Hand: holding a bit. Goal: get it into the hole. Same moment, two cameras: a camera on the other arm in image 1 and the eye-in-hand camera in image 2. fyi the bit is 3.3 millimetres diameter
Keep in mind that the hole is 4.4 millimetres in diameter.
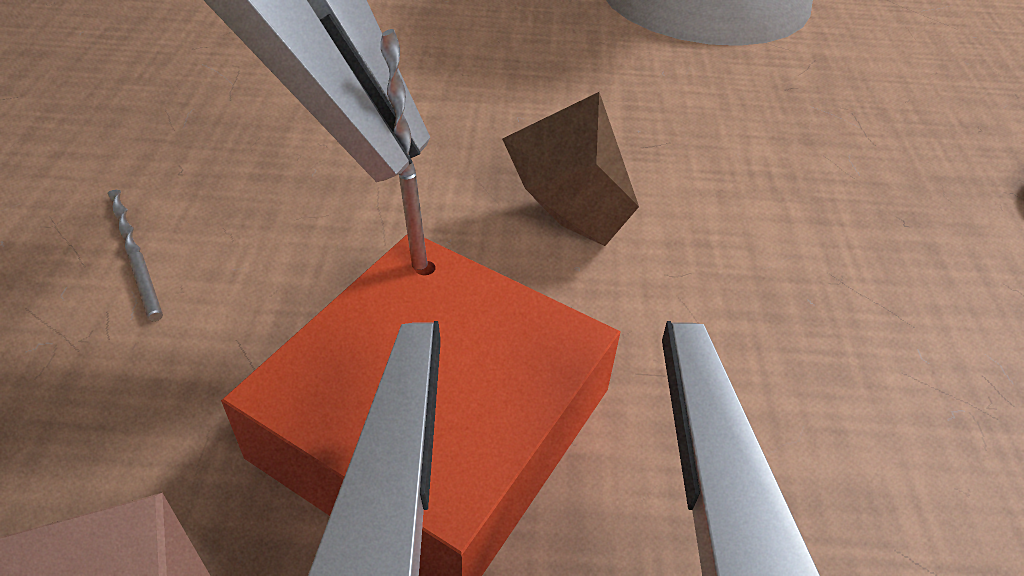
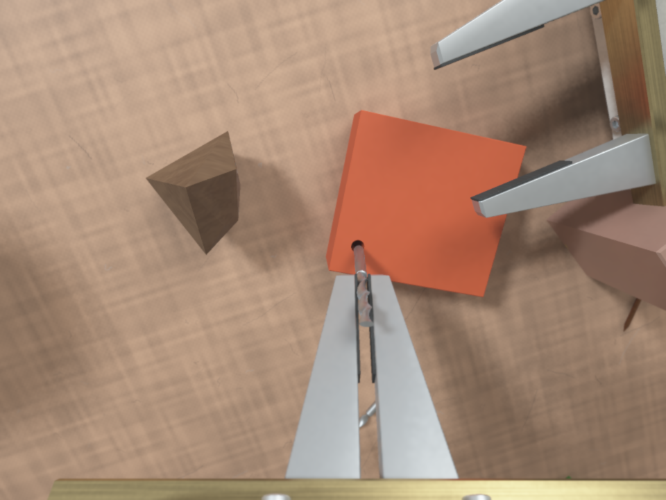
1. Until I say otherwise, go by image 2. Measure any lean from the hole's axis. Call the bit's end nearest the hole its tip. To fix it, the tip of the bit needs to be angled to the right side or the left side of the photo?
It needs to be angled to the left side.

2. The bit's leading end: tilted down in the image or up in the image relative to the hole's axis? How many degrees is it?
Up, 6°

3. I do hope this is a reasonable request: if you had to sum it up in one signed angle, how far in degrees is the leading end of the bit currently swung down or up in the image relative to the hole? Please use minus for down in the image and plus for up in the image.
+6°

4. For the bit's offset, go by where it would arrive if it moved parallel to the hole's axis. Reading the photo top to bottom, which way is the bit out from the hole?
Toward the bottom

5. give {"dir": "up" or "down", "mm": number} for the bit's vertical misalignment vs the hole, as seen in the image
{"dir": "down", "mm": 1}
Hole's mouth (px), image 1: [425, 267]
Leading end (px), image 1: [419, 266]
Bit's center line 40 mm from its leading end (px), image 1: [395, 85]
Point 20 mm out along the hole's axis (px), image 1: [420, 192]
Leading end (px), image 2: [358, 249]
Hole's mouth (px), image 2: [357, 246]
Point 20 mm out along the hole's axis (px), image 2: [366, 261]
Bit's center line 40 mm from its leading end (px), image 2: [364, 305]
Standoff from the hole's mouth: 0 mm
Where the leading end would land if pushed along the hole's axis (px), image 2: [358, 249]
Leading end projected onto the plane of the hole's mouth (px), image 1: [419, 267]

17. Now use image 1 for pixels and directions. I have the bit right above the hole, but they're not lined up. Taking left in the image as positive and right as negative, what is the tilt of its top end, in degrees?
3°

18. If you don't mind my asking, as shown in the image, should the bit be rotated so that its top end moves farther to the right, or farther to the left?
Its top end should move 3° farther to the right.
